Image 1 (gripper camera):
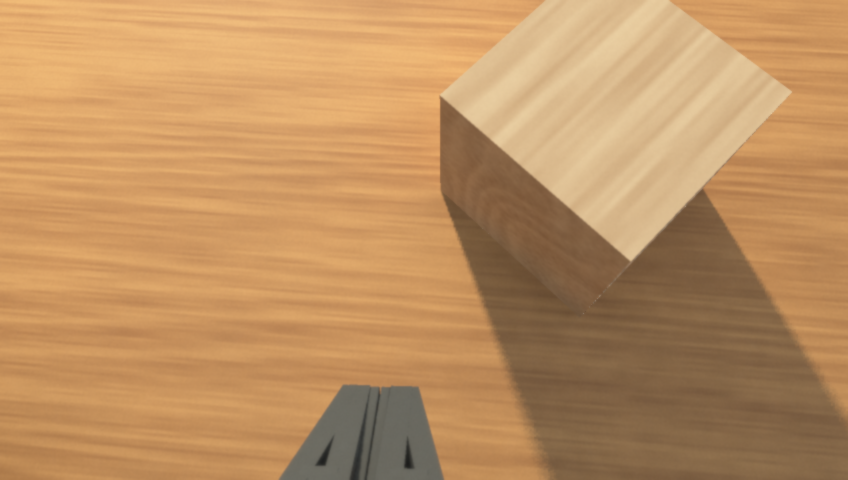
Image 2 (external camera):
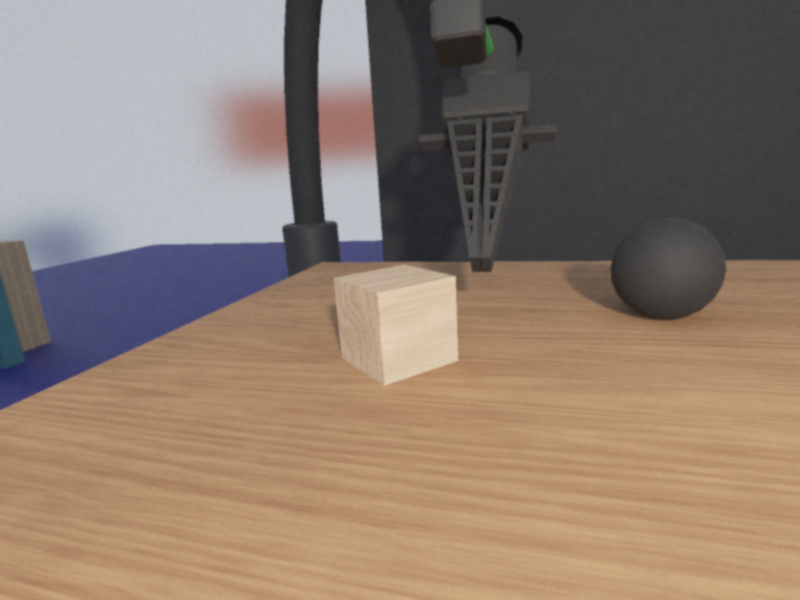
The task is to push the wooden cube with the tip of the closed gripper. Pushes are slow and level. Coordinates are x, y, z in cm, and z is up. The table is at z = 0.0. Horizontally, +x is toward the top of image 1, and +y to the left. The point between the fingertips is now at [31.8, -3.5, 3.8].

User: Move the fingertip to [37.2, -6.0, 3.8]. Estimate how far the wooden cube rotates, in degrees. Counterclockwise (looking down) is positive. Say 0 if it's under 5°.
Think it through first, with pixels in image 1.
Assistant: The push goes from [381, 429] to [520, 132].
In image 1, it goes mostly up.
The center of mass is at [589, 148]. Projected to the push's height, it's at [606, 111].
The push's line passes left of the center of mass.
Pushing up, left of the center of mass, turns it clockwise.
Answer: -19

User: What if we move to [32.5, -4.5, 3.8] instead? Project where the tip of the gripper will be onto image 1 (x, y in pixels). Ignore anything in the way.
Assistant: [441, 386]

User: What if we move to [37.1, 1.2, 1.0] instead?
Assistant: [189, 196]
